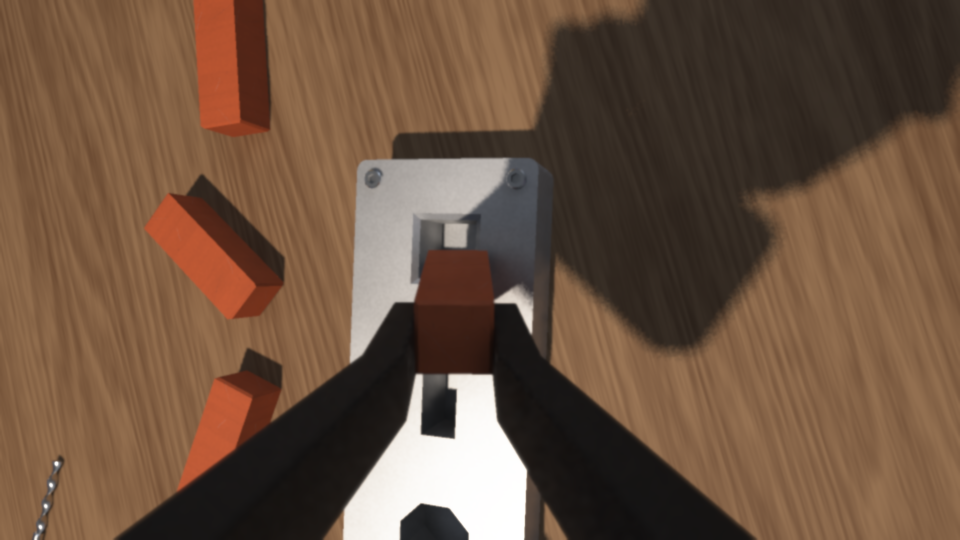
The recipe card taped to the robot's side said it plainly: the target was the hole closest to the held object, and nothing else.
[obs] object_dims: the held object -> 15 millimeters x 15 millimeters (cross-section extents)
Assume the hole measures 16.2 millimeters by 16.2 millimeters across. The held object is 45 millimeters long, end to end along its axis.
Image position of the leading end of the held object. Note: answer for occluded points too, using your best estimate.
(457, 277)
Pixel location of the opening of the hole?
(445, 249)
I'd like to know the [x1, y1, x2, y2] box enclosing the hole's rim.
[416, 218, 474, 281]
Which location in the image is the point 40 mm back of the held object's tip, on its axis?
(454, 329)
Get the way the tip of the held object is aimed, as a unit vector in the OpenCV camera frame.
[-0.02, -0.25, 0.97]
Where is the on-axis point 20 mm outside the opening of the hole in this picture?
(415, 246)
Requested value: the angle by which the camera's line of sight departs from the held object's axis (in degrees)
15°
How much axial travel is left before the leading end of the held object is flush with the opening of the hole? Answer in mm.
3.9 mm
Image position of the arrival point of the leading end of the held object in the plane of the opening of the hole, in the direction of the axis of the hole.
(462, 277)
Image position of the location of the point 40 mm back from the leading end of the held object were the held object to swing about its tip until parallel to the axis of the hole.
(390, 280)
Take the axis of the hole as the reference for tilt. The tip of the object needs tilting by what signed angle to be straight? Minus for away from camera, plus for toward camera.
+19°
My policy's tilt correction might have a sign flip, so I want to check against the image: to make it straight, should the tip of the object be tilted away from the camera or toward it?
The tip should be tilted toward the camera.
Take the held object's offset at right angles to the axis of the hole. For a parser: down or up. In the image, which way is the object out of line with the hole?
down
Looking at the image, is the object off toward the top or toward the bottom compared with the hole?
It's off toward the bottom of the image.
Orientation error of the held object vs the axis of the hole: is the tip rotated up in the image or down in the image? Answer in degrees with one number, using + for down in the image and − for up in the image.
-14
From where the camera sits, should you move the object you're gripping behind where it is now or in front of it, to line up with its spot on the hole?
Behind
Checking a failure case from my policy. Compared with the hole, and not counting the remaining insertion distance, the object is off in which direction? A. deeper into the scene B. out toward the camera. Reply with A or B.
B
